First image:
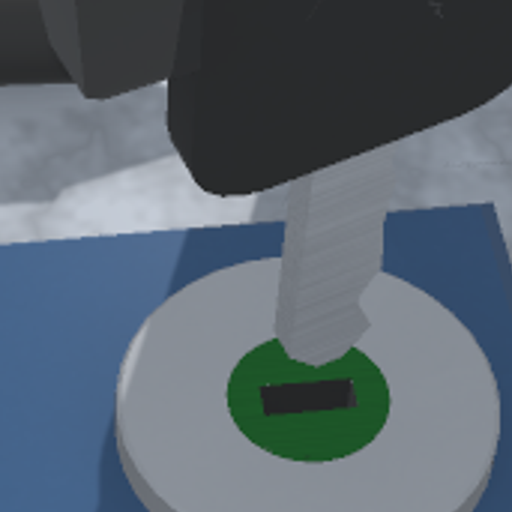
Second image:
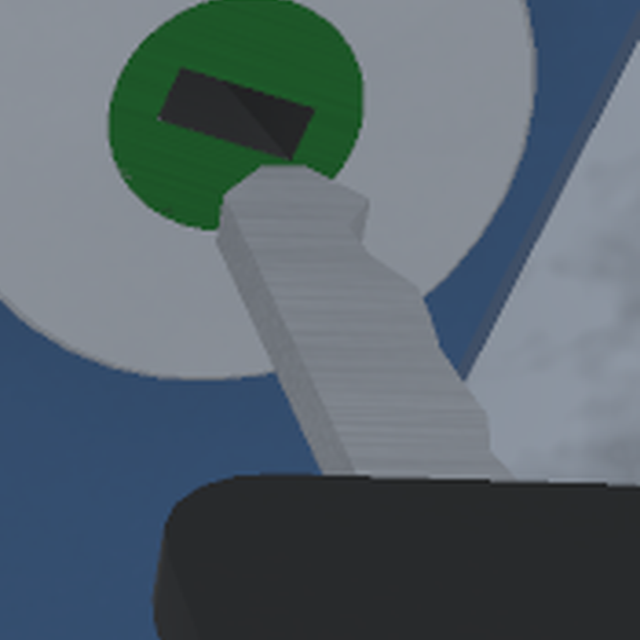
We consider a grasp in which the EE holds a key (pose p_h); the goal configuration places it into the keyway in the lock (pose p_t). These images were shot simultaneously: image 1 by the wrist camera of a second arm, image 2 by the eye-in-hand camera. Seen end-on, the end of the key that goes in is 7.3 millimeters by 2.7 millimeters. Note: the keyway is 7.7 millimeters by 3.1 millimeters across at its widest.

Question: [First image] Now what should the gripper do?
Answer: Tilt the key's tail end 8 degrees away from the camera, pivoting on its tip. Twist it 18 degrees clockwise, as seen from its tail end. Move the key 0.6 mm left and 1.0 mm away from the camera. Then slide it straight in.
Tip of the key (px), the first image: (321, 348)
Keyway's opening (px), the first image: (308, 396)
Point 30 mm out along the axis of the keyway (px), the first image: (338, 133)
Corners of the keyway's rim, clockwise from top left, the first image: (258, 386), (351, 377), (358, 407), (264, 416)
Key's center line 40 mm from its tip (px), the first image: (370, 12)
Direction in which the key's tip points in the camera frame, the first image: [0.00, 0.47, 0.88]
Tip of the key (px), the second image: (279, 190)
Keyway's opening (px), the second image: (236, 113)
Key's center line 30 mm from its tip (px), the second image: (461, 548)
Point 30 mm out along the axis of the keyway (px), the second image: (454, 373)
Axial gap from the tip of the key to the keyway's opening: 7.4 mm
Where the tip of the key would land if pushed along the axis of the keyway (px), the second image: (232, 133)
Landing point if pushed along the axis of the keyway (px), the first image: (314, 406)
